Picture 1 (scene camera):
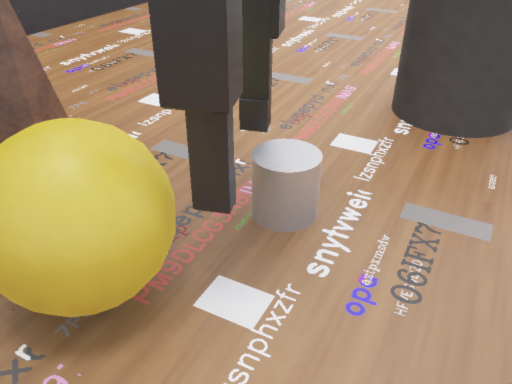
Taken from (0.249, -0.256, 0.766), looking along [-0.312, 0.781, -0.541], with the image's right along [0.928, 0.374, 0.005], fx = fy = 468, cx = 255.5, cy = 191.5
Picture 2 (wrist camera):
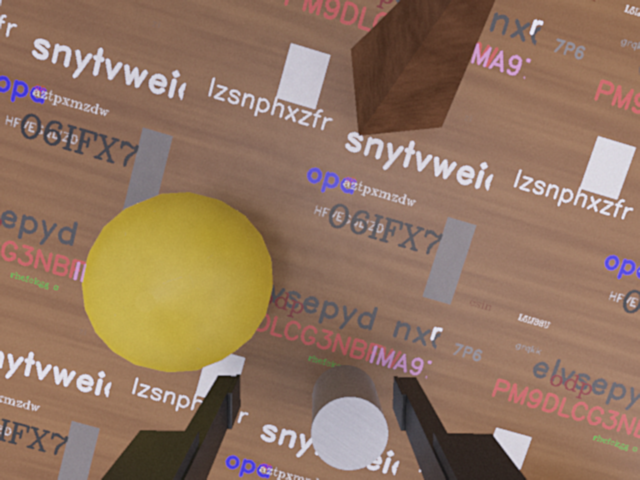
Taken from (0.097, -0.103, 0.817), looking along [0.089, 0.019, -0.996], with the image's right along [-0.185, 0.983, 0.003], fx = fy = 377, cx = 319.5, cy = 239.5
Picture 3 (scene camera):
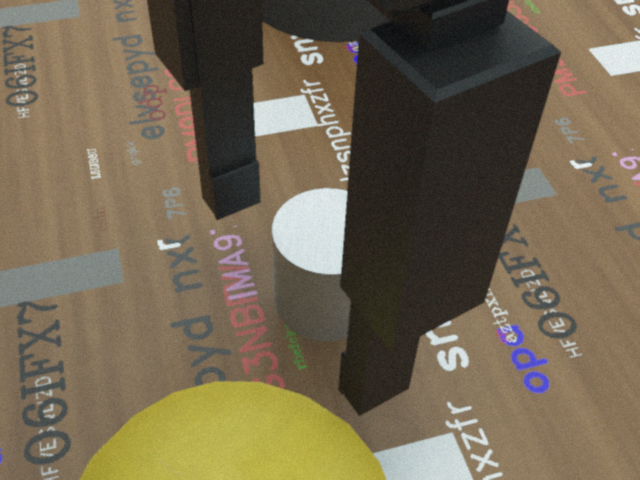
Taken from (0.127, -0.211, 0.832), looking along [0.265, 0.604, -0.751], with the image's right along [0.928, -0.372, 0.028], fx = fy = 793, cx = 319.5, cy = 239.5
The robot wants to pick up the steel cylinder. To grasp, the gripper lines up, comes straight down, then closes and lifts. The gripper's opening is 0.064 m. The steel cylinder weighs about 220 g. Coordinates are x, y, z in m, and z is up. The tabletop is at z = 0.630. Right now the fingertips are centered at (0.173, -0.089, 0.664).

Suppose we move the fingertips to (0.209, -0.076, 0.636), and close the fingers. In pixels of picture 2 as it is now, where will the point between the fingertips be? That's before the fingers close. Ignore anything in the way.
(331, 434)

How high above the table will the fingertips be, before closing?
0.006 m

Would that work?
No

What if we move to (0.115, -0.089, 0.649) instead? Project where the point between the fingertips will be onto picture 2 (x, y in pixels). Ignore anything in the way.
(341, 251)

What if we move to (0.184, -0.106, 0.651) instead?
(278, 392)

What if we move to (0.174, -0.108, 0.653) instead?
(277, 371)

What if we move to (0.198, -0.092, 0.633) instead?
(304, 404)
